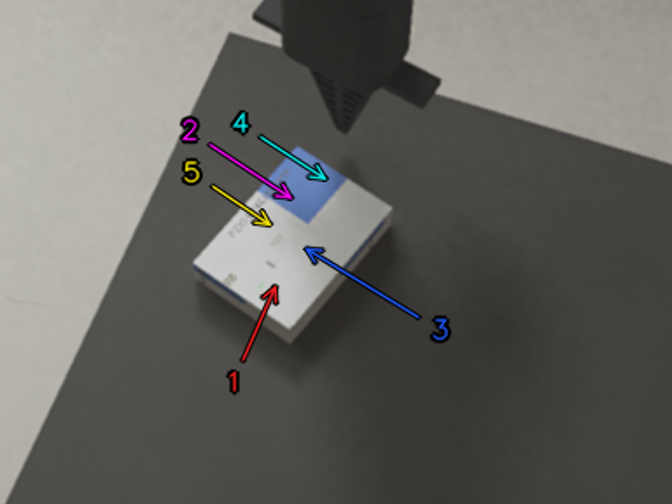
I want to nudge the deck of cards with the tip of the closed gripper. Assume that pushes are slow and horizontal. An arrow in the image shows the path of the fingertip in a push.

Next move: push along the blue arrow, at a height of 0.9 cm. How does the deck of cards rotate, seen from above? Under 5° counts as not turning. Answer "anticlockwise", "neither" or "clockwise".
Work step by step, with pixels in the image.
The push goes from (418, 317) to (306, 249).
In the image, it goes mostly left.
The center of mass is at (293, 243).
The push's line passes through the center of mass.
Pushing left, through the center of mass, slides it with almost no turn.
Answer: neither
